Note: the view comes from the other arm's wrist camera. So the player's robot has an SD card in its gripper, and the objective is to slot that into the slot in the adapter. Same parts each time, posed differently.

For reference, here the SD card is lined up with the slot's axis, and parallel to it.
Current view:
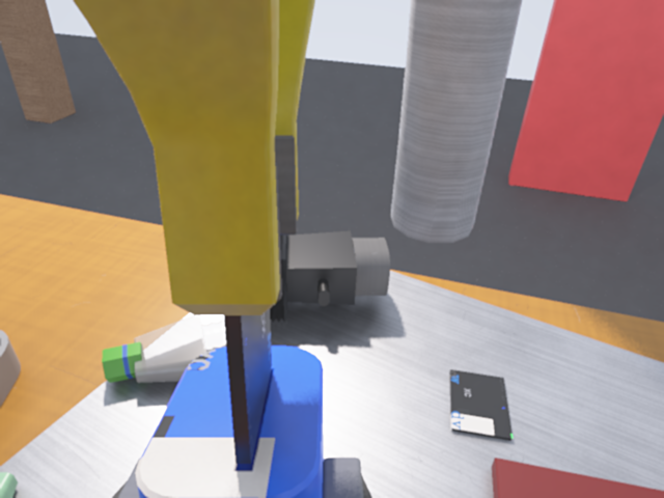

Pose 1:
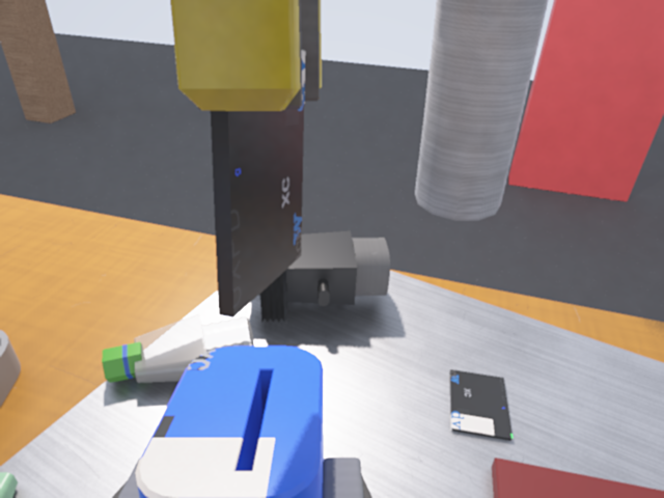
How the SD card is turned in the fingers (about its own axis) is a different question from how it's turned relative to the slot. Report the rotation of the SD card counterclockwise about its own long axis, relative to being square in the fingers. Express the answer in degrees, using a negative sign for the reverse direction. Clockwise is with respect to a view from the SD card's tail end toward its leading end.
-14
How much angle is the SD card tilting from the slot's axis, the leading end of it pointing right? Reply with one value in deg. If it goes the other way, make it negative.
-2
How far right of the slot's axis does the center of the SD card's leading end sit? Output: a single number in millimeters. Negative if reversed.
2.4
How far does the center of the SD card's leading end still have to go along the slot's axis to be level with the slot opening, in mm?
22.0 mm

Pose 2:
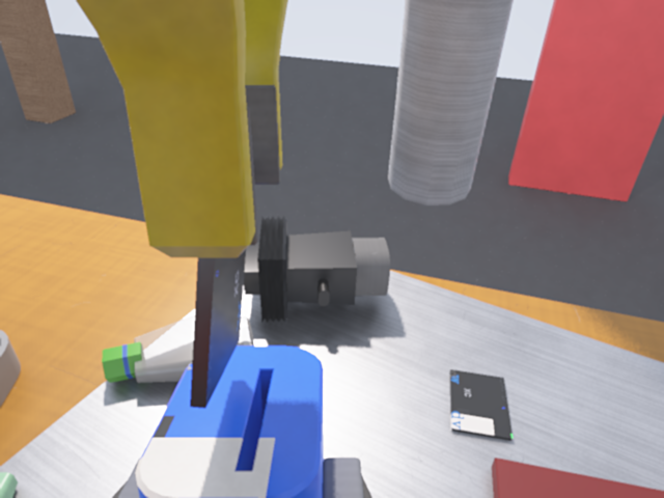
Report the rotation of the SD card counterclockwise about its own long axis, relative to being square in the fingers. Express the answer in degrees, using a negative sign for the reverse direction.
-1
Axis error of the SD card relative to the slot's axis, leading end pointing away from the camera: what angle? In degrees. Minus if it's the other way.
-7
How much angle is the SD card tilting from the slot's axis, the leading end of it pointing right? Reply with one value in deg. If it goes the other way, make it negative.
-8
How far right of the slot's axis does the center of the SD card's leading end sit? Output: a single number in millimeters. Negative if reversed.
-5.3
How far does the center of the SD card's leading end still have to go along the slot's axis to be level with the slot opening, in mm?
7.7 mm

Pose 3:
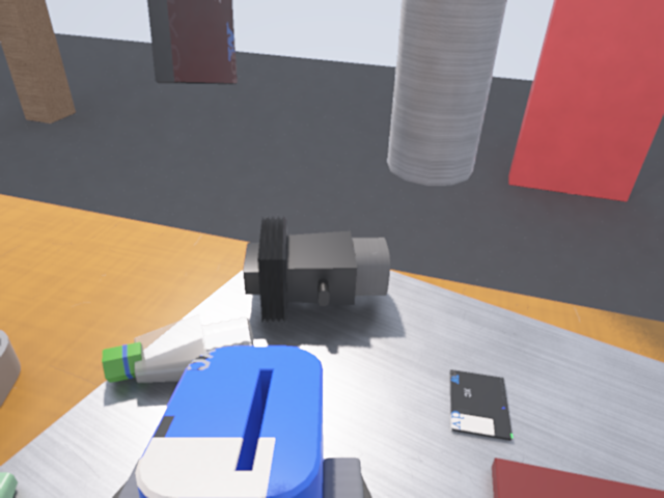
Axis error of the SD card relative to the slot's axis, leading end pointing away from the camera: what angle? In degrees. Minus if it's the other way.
0
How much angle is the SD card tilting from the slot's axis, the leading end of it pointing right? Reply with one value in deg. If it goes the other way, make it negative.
0
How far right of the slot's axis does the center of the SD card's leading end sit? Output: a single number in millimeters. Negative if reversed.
-4.1
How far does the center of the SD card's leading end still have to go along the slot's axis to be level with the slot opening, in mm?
49.1 mm

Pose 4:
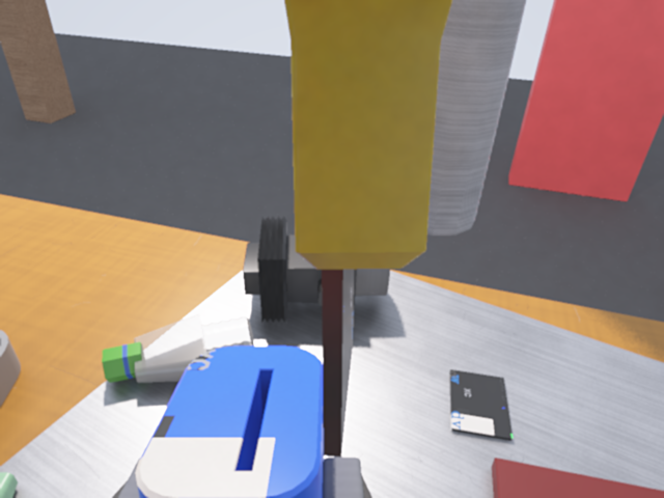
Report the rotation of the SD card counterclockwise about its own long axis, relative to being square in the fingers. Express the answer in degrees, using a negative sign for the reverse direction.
-7
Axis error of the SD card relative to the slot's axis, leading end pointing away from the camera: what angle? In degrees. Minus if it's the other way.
0
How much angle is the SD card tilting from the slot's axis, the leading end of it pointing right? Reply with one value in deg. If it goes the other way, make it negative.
0
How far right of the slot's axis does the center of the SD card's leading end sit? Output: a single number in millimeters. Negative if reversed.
12.3
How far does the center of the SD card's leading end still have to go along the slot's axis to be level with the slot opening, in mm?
9.3 mm

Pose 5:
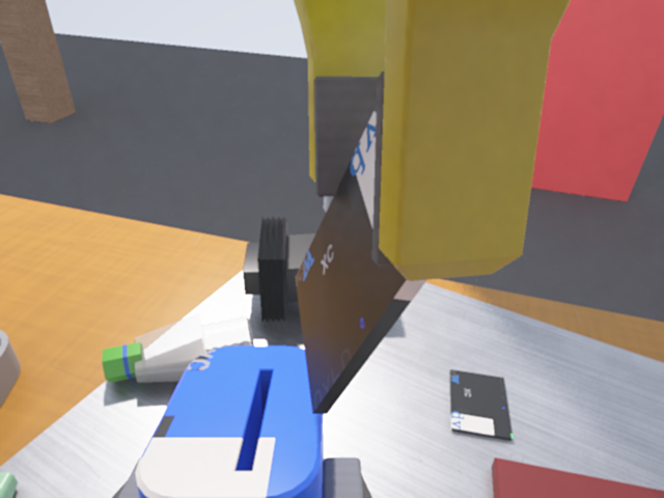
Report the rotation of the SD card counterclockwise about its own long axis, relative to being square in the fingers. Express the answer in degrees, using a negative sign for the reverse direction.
5
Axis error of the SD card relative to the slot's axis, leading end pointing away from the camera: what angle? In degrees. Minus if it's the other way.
26
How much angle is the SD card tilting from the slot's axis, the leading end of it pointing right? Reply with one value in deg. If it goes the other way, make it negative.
-18
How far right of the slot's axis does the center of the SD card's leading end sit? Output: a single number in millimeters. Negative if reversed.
8.4
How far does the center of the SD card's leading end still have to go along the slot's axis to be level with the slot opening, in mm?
13.0 mm

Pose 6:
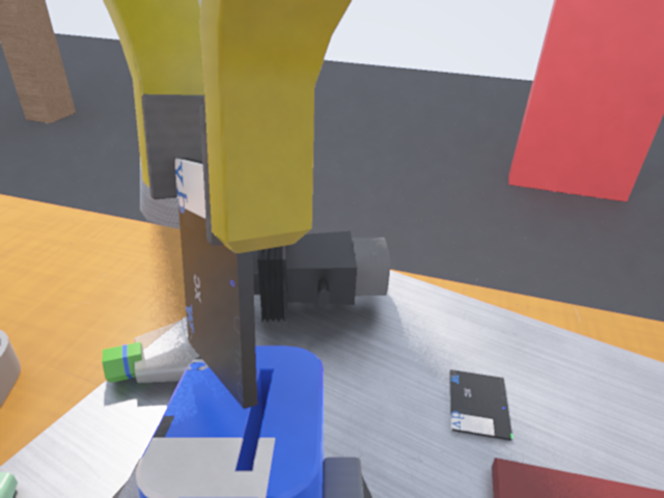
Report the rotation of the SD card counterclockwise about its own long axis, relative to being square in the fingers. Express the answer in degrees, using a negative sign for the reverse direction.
0
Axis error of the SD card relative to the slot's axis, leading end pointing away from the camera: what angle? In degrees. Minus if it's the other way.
-4
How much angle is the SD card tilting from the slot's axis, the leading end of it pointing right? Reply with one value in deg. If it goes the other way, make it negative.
-1
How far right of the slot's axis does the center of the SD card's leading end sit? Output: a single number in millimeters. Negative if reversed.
-5.4
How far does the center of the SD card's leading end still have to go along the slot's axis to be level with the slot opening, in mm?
6.7 mm
